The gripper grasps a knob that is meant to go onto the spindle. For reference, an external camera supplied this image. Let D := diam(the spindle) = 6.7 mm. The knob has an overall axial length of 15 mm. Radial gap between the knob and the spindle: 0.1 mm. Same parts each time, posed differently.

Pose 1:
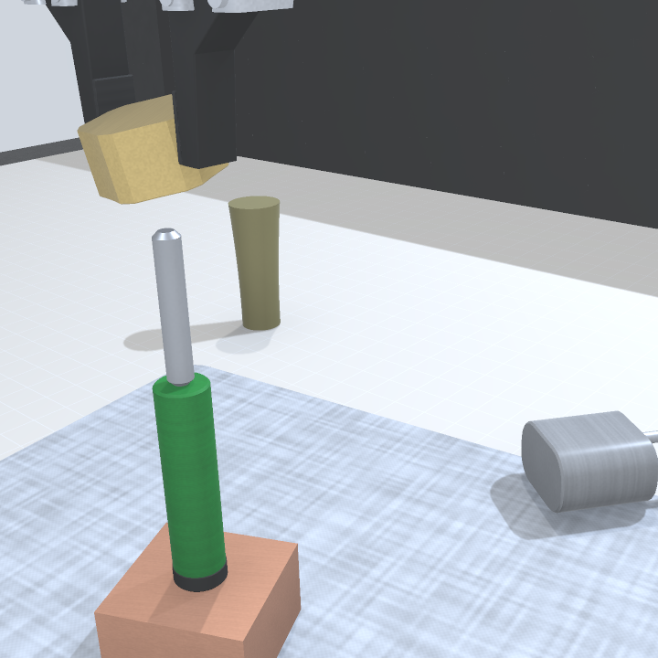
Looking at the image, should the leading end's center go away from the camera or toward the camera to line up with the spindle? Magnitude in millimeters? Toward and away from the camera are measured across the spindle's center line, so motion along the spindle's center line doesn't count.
Away, 1 mm
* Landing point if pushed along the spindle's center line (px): x=170, y=231

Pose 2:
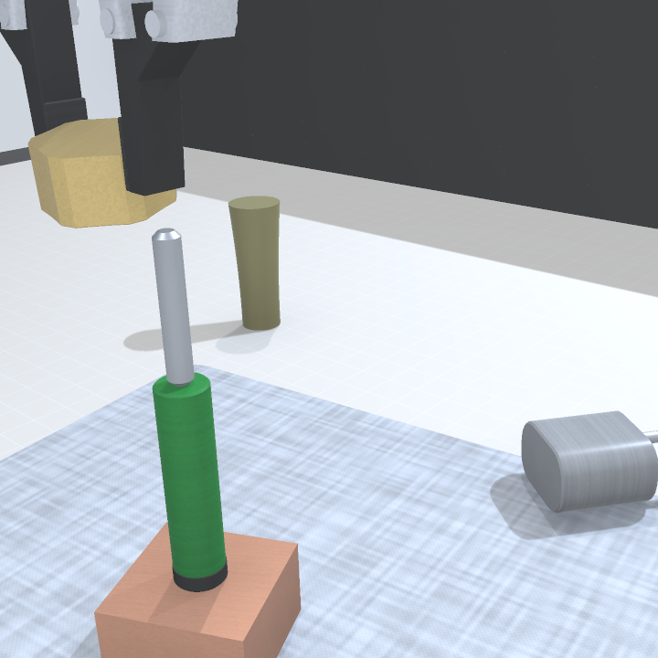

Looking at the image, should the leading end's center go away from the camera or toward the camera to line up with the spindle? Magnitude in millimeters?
Away, 1 mm
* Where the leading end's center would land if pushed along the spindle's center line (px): x=114, y=236

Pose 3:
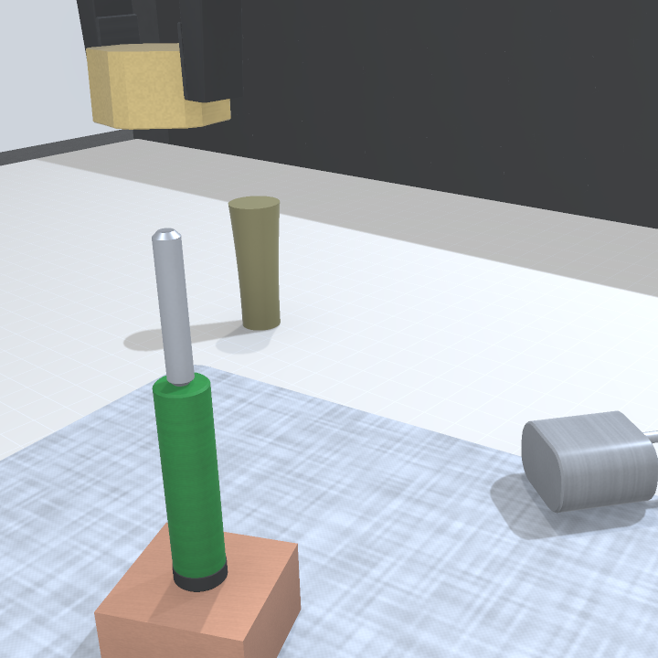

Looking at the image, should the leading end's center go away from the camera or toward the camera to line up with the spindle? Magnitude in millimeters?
Away, 1 mm
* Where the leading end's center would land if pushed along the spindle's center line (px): x=173, y=230

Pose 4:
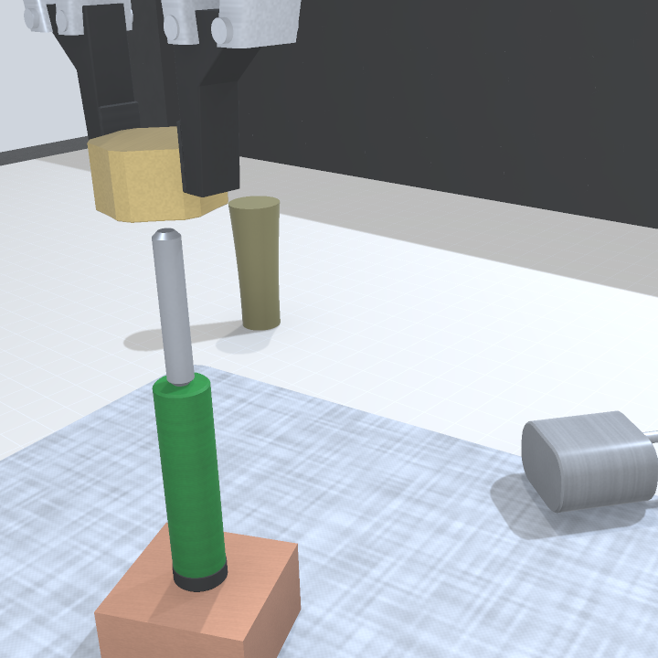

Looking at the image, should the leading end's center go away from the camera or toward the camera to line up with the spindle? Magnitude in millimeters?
0 mm
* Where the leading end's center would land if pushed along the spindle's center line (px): x=165, y=230

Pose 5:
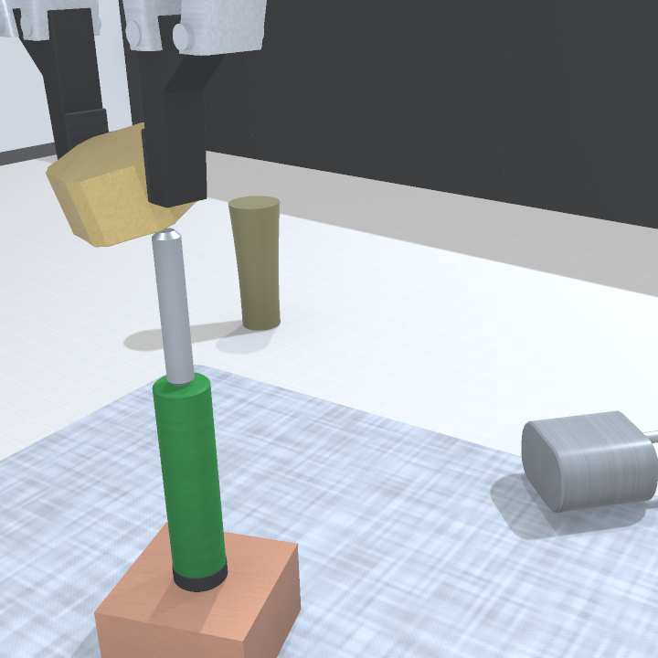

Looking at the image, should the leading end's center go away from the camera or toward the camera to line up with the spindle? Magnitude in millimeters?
Away, 4 mm
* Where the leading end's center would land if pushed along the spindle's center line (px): x=141, y=237

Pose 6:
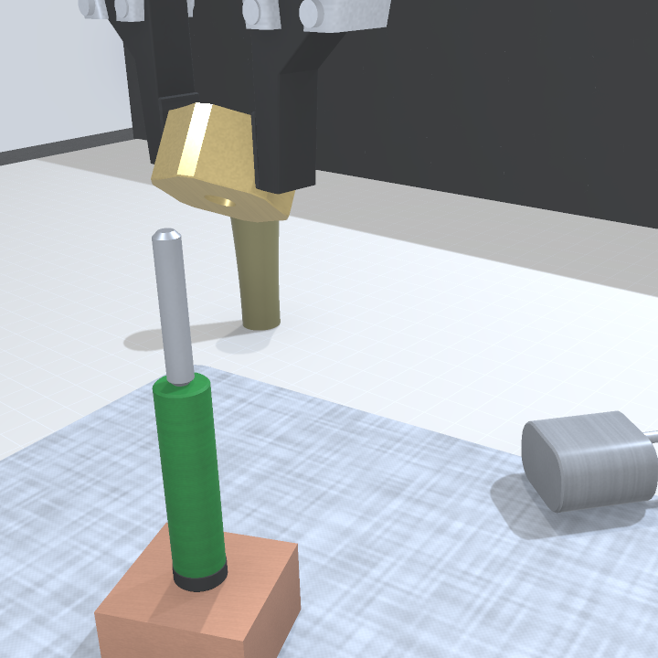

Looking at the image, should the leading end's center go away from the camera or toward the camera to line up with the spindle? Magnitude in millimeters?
Away, 17 mm
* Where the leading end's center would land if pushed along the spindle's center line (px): x=223, y=248

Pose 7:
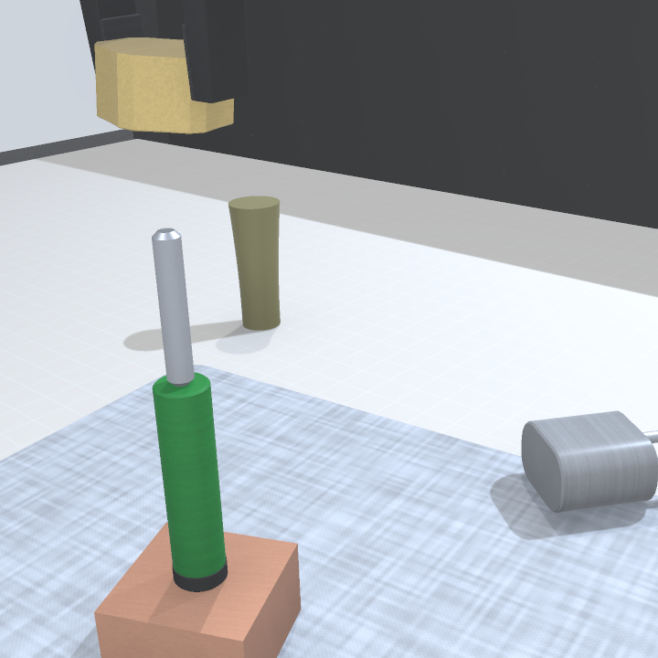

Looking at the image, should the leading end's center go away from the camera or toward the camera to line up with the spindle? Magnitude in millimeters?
Toward, 2 mm
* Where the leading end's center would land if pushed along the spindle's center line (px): x=176, y=227

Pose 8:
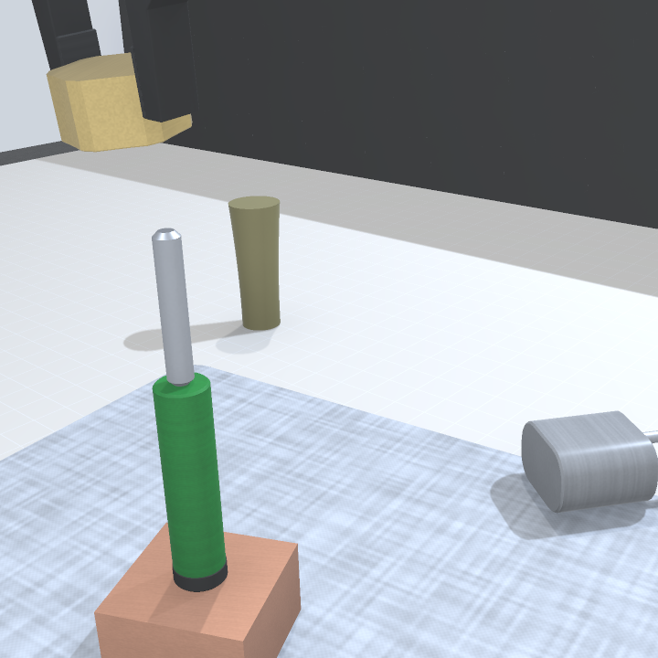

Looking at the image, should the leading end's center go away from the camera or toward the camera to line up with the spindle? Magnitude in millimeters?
Toward, 10 mm
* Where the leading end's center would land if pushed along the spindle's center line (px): x=138, y=221
